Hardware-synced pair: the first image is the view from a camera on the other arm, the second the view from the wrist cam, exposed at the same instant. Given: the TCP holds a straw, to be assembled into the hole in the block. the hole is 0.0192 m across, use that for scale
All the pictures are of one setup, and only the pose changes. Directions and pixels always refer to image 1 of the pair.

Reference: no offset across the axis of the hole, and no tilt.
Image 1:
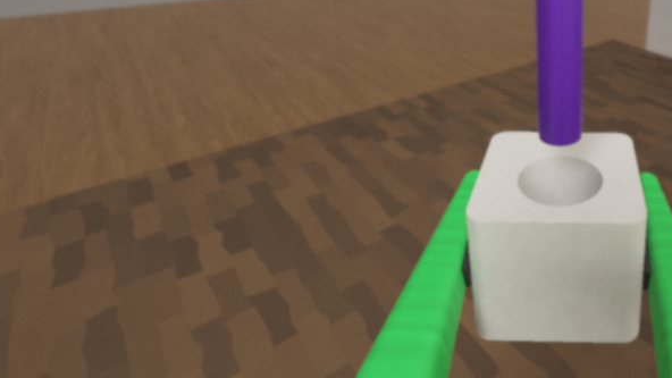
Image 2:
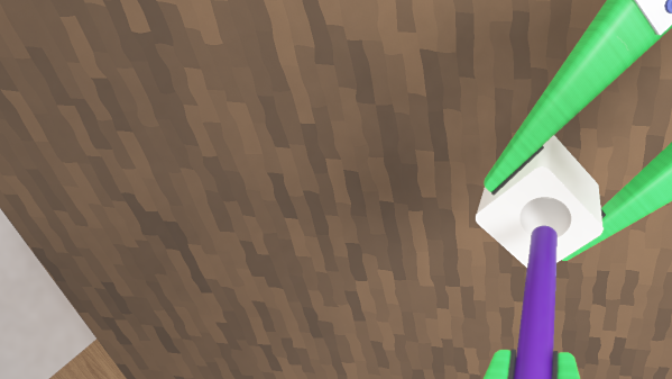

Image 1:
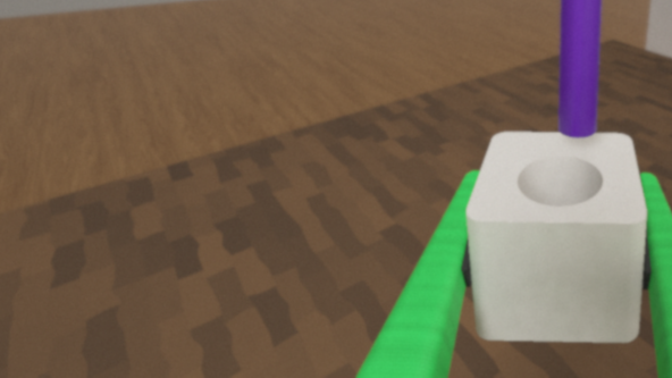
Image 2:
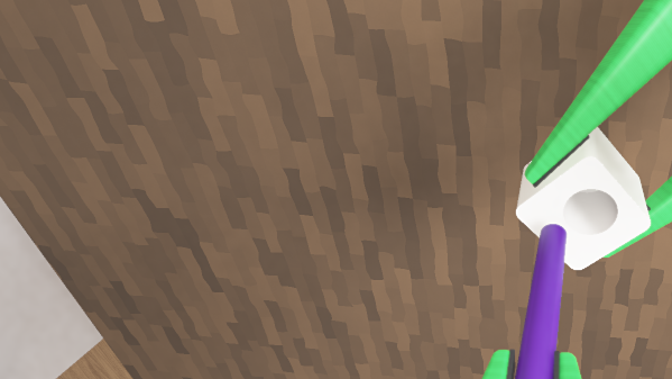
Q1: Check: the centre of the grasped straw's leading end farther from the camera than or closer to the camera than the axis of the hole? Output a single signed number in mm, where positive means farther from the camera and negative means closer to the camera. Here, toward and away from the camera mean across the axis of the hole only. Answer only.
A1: 14
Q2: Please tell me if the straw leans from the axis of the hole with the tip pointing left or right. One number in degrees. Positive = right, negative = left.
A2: -1.1
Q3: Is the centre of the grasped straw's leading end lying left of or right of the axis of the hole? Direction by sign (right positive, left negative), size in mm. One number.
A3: 4
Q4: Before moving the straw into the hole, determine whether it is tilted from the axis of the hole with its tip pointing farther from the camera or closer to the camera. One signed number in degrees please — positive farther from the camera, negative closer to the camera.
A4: -3.0

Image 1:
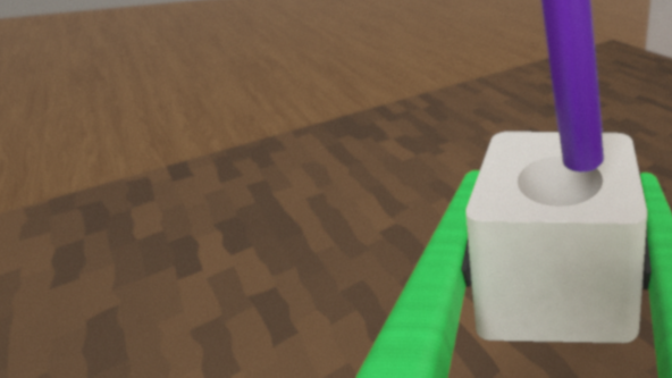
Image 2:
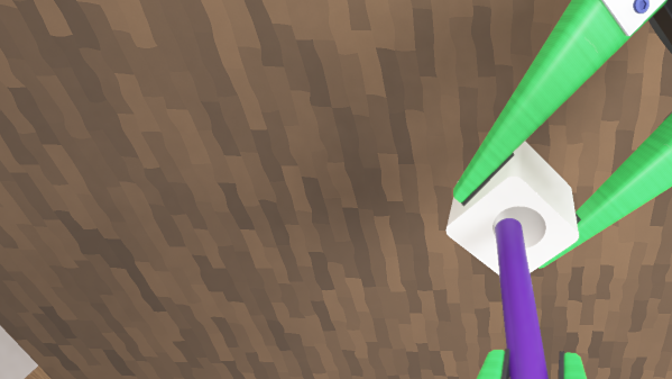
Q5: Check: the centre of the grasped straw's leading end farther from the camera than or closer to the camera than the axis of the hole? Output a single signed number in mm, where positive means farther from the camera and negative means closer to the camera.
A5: 0
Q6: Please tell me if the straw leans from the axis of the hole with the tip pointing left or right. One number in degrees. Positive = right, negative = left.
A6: 6.0
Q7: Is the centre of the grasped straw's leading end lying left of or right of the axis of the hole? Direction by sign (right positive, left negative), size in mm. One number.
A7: 5
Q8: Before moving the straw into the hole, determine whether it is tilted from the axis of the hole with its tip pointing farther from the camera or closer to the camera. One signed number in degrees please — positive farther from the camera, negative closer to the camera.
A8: 3.3

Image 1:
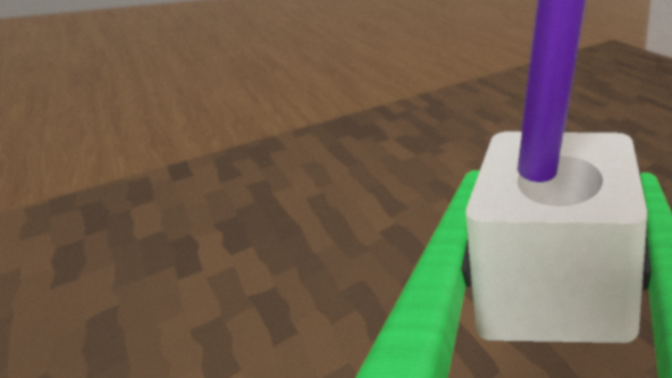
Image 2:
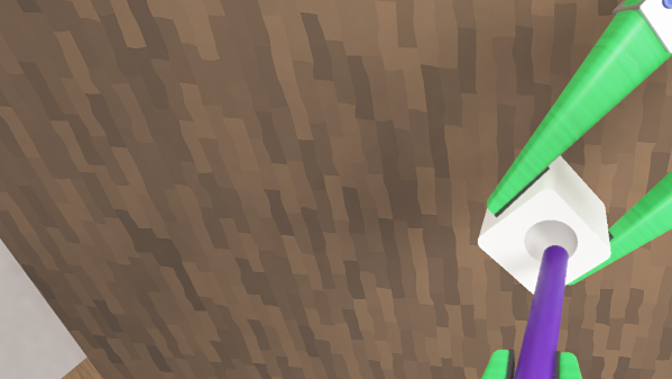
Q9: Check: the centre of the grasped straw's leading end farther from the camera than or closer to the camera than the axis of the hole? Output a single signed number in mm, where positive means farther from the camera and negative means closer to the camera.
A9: 3
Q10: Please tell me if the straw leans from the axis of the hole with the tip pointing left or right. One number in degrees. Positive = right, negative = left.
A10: -8.0
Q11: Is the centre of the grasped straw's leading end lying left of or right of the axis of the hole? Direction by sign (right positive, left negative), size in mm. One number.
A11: -5
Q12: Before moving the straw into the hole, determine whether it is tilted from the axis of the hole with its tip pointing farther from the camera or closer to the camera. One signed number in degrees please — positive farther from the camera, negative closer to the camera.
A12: 2.8

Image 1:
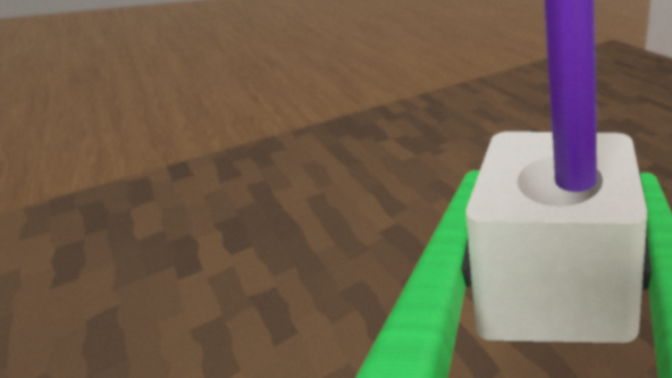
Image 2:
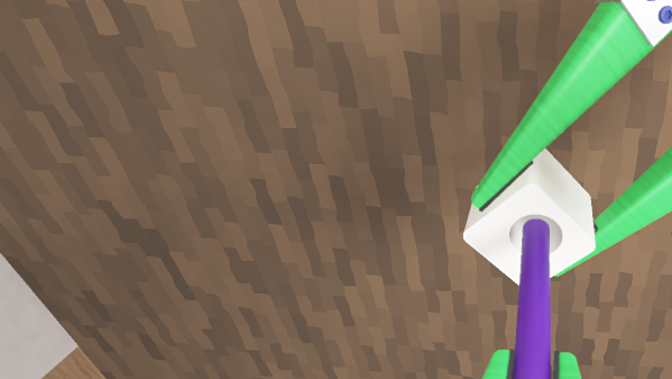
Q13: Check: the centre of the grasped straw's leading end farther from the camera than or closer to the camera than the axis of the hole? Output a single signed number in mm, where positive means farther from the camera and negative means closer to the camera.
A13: -3
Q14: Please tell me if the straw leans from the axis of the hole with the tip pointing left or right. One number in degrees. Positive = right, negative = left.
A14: 2.3
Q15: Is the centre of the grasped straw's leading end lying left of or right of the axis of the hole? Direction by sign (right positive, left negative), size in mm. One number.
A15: 3
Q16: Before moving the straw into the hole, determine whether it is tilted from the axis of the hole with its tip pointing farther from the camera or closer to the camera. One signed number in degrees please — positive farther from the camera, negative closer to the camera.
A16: -0.2

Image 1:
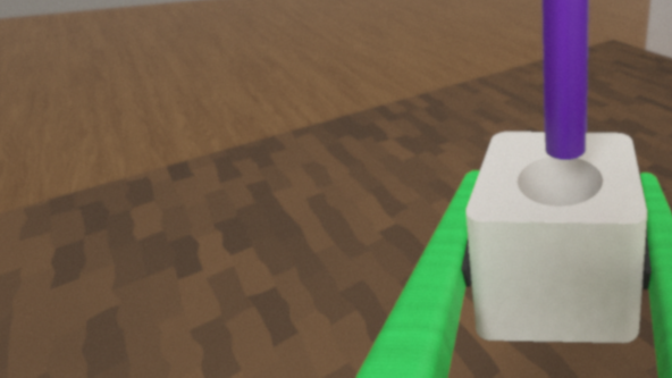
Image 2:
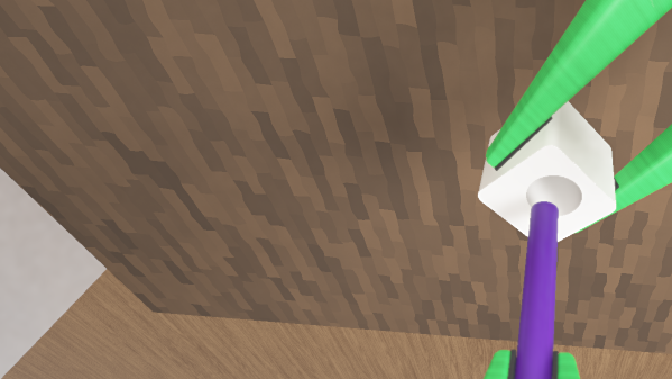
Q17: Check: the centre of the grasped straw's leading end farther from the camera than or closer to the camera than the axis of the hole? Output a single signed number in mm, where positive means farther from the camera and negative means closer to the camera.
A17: 3
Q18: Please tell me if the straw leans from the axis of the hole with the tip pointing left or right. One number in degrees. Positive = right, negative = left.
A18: 0.0
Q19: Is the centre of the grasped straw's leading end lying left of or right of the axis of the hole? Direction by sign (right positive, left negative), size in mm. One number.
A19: 1
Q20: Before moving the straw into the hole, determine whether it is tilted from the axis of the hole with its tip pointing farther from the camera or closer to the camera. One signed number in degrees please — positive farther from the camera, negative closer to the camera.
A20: 0.0
